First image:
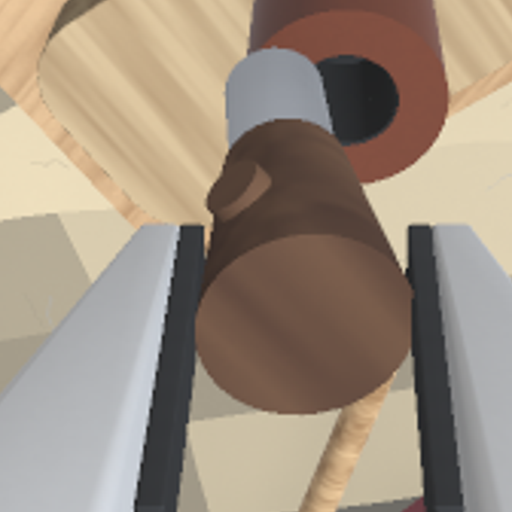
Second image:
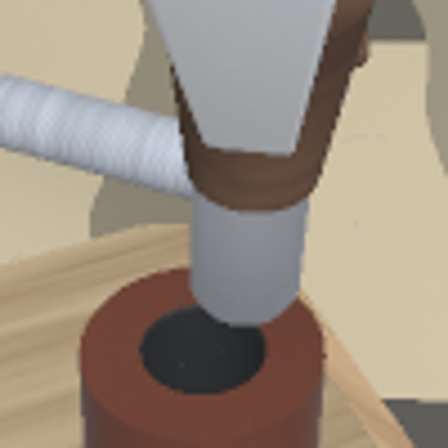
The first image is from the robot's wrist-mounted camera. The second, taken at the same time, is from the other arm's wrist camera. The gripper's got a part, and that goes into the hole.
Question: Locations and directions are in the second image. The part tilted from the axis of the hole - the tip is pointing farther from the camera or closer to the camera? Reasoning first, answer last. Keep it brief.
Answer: Tip at (244, 288)
10 mm back along its center line: (249, 215)
If it were straight, that would be at (246, 206)
The difference has a component of 8.5 px closer to the camera
At about 7.37 px/mm, that's 8.5 / 7.37 = 1.2 mm
Its rear end leans asin(1.2 / 10) = 7° that way, so its tip points farther from the camera
So: farther

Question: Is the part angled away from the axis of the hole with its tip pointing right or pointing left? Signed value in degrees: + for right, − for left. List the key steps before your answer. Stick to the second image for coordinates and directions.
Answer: Tip at (244, 288)
10 mm back along its center line: (249, 215)
If it were straight, that would be at (246, 206)
The difference has a component of 3.0 px right
At about 11.37 px/mm, that's 3.0 / 11.37 = 0.3 mm
Its rear end leans asin(0.3 / 10) = 2° that way, so its tip points left
So: -2

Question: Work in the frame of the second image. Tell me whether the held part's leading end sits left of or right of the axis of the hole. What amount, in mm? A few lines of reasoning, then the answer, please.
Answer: Tip at (244, 288), hole at (203, 348)
Gap along the axis ≈ 0.7 mm
Pushed straight in, it lands at (244, 293)
Its miss has a component of 39.2 px right
Scale that way ≈ 11.09 px/mm
Offset = 39.2 / 11.09 = 3.5 mm
So: 3.5 mm right

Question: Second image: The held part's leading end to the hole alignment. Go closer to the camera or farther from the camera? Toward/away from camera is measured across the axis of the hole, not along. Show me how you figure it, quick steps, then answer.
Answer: The second image: tip at (244, 288), hole at (203, 348)
The first image: tip at (273, 85), hole at (345, 101)
Let g be the gap along the axis, d the offset away from the second image's camera, and s the offset to the right in the second image
s ≈ 3.5 mm
In the second image it looks 5.5 mm out along the axis: 0.7 g + 0.71 d - 0.01 s = 5.5
In the first image it looks -7.5 mm across the axis (right is positive): -0.99 d - 0.13 s = -7.5
Solving: g = 0.7 mm, d = 7.1 mm
So: closer
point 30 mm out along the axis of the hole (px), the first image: (350, 296)
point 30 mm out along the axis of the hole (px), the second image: (207, 76)
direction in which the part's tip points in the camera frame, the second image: [-0.13, 0.71, 0.69]
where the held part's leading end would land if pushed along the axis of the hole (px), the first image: (273, 82)

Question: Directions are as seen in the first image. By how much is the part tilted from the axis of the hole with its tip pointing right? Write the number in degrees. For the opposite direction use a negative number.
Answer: -6

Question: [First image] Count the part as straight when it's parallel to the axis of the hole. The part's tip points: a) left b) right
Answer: a
